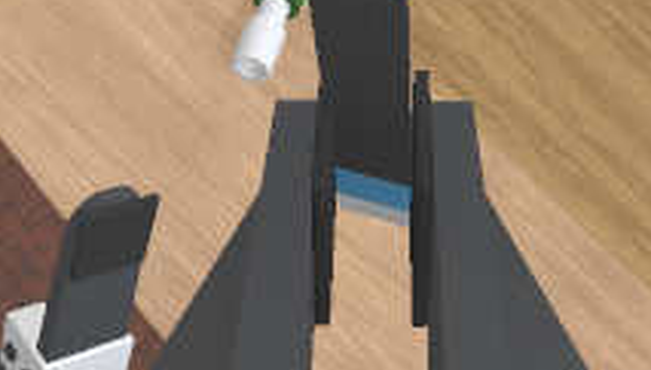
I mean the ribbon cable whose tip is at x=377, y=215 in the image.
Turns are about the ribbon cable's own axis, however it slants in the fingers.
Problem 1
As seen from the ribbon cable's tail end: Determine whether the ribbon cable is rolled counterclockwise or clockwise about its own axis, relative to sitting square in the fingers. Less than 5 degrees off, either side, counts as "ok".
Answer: clockwise
